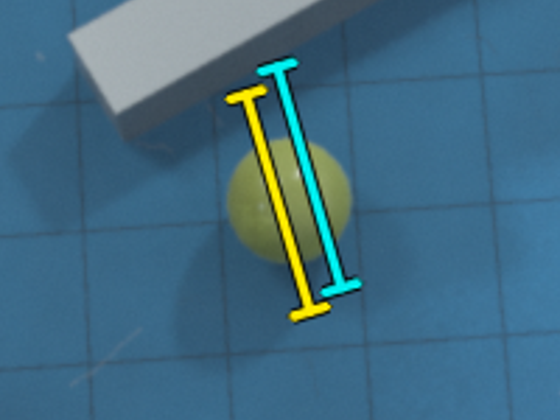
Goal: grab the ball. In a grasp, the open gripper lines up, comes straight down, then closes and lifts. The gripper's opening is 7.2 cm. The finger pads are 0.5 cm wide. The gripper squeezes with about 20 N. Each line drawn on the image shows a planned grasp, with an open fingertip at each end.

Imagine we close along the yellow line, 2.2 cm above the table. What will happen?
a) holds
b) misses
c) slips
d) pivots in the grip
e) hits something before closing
a
